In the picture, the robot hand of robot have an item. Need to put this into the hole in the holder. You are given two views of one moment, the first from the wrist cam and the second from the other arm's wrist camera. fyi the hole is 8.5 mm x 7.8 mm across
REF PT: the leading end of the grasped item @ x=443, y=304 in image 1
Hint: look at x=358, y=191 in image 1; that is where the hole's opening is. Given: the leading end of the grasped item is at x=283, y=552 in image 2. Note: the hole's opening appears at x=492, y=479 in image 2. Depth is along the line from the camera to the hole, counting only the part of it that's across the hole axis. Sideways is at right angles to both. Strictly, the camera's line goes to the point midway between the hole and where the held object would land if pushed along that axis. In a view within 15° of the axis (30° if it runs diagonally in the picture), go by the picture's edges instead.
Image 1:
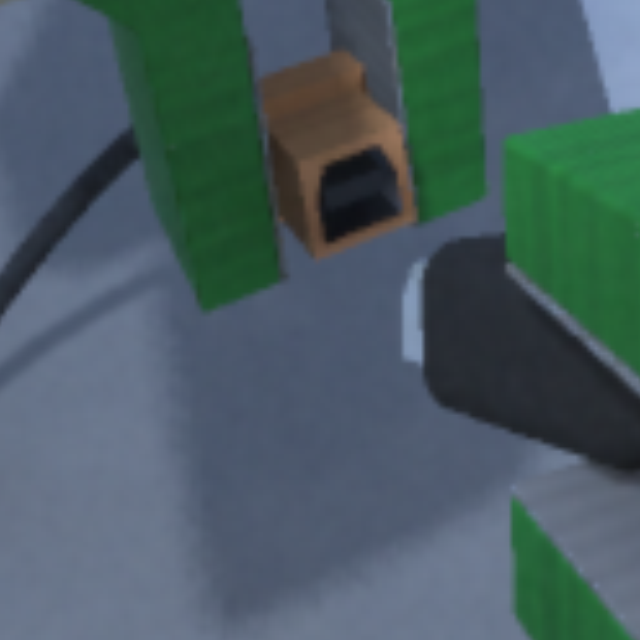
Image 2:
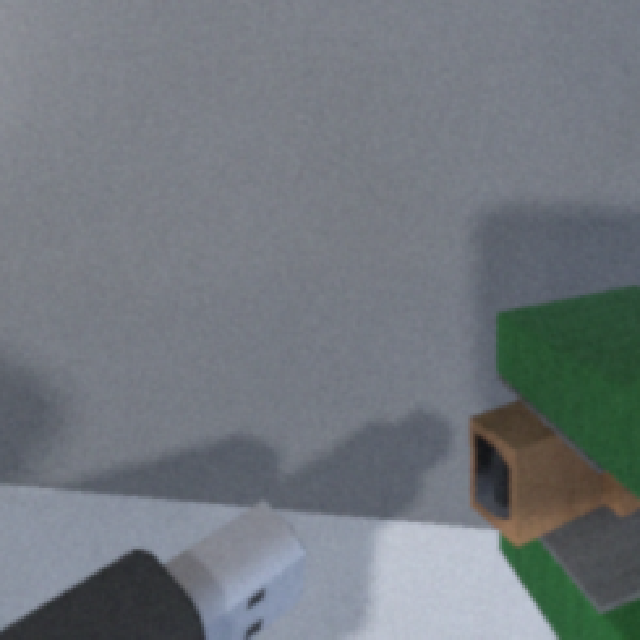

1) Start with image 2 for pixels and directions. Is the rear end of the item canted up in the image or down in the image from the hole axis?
down
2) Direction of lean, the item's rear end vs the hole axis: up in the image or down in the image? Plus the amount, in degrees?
down, 13°
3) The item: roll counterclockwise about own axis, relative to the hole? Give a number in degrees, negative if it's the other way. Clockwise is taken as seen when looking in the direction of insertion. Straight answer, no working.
-16
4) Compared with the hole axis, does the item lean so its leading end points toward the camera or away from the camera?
away
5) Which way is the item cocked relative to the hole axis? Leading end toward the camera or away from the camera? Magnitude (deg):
away, 11°
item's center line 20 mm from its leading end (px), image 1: x=542, y=325
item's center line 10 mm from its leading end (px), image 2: x=189, y=620
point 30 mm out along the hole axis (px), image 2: x=229, y=591
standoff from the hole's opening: 24.3 mm
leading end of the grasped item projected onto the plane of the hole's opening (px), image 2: x=485, y=469
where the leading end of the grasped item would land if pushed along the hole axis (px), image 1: x=354, y=208
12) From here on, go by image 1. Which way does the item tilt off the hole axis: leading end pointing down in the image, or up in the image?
down
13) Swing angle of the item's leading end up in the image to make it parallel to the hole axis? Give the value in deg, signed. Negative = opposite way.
17
